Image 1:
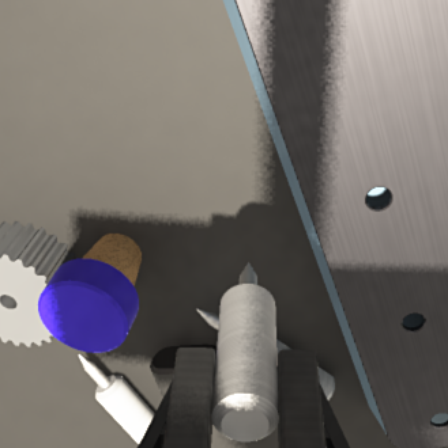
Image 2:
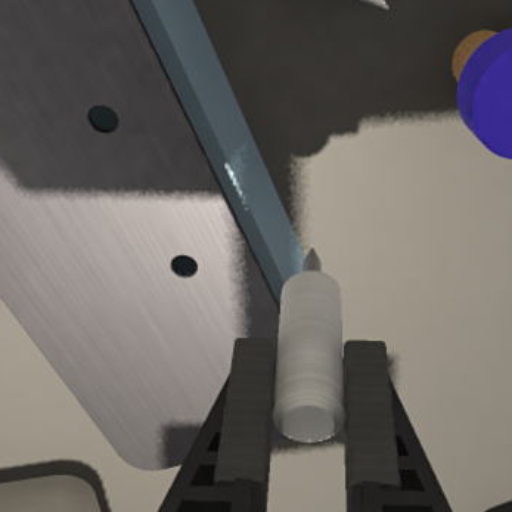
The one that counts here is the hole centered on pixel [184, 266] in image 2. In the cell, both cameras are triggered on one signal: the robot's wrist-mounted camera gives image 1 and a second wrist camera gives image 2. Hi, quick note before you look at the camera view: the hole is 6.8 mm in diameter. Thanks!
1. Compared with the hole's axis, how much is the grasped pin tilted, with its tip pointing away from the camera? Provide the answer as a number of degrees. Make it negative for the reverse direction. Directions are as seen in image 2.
0
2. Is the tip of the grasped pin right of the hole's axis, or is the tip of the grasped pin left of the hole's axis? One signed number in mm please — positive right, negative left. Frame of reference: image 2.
+32
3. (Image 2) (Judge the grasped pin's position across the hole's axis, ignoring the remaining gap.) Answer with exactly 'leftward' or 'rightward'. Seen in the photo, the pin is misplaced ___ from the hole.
rightward
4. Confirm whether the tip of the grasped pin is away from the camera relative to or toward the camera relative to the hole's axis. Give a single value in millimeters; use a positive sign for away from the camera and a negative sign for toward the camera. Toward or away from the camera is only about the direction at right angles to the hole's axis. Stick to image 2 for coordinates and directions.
-19
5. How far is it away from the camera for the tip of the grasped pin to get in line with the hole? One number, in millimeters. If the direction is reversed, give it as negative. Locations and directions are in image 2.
+19
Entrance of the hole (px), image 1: [378, 199]
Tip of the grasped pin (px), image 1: [248, 263]
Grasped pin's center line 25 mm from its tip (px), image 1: [247, 319]
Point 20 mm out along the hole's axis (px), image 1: [390, 236]
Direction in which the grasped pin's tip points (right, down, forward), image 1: [0.02, -0.59, 0.80]
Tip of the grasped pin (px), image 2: [312, 249]
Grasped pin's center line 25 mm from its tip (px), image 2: [310, 309]
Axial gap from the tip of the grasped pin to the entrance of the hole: 12 mm
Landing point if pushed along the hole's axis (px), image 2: [312, 224]
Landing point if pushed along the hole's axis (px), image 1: [249, 241]
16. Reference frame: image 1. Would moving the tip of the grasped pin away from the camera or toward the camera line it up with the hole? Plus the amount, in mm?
7 mm toward
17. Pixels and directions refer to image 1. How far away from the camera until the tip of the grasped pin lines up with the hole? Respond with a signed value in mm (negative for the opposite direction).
-7
